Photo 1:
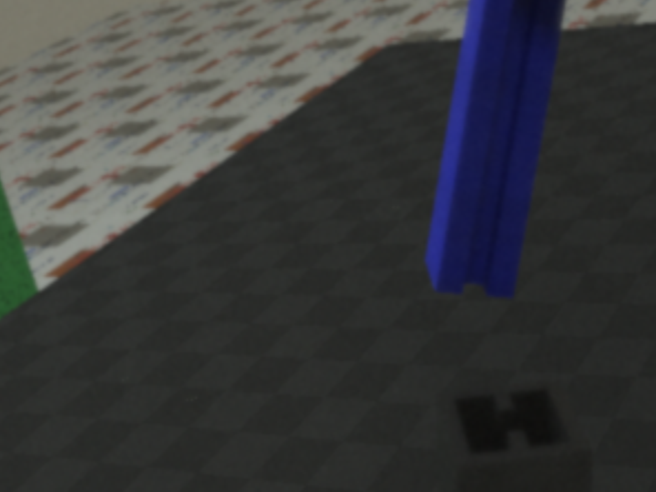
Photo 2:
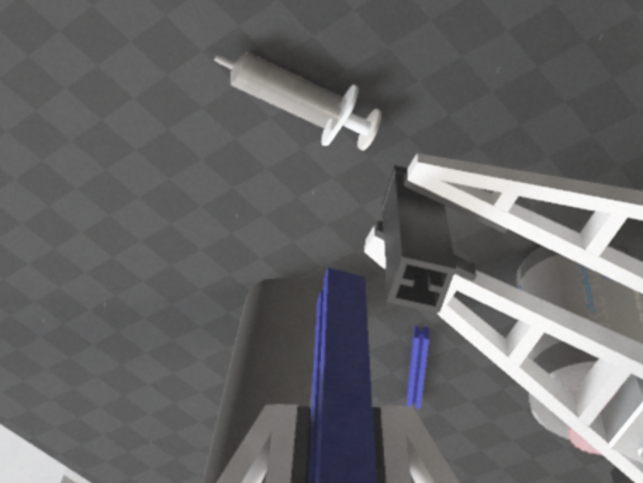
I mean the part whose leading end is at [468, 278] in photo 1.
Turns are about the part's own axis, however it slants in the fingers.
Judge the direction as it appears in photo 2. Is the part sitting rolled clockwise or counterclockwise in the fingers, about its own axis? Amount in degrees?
clockwise, 15.0°
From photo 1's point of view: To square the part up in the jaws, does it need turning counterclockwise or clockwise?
counterclockwise
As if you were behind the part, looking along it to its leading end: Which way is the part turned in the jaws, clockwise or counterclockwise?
clockwise
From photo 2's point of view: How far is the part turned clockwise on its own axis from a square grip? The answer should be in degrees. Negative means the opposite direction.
15.0
